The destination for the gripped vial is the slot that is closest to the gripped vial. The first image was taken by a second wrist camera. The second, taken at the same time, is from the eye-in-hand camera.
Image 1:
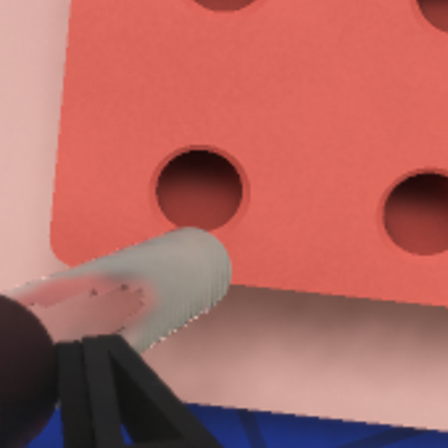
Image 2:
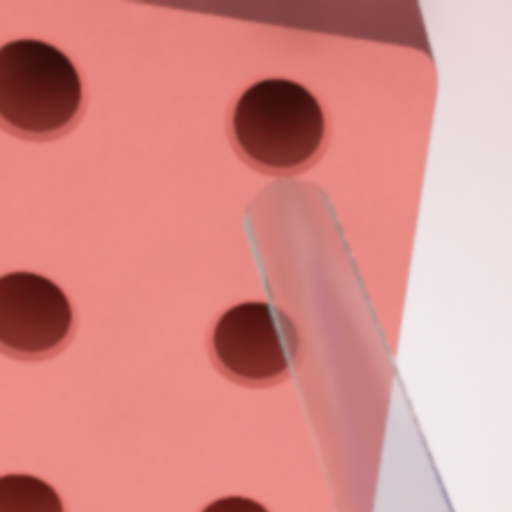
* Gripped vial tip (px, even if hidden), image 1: [190, 269]
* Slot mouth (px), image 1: [199, 193]
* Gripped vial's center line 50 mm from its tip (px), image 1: [73, 328]
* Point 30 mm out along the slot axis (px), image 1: [203, 271]
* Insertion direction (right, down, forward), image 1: [0.09, -0.28, 0.96]
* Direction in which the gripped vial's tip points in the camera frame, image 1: [0.30, -0.04, 0.95]
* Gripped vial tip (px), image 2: [287, 214]
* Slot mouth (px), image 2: [278, 125]
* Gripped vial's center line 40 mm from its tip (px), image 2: [373, 452]
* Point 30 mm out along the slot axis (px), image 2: [273, 201]
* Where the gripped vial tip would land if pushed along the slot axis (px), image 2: [291, 132]
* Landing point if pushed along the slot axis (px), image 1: [187, 188]
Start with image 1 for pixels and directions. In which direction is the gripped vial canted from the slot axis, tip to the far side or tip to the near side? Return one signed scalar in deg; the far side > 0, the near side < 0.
14.3
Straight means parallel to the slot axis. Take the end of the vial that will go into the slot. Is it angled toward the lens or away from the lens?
Away from the lens
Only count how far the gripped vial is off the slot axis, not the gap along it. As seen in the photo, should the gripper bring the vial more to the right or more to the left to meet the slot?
It should bring it more to the right.
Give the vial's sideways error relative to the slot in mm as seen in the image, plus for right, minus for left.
-1.5 mm
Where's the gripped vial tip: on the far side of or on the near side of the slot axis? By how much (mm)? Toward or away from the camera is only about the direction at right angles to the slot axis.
Near side, 0.8 mm
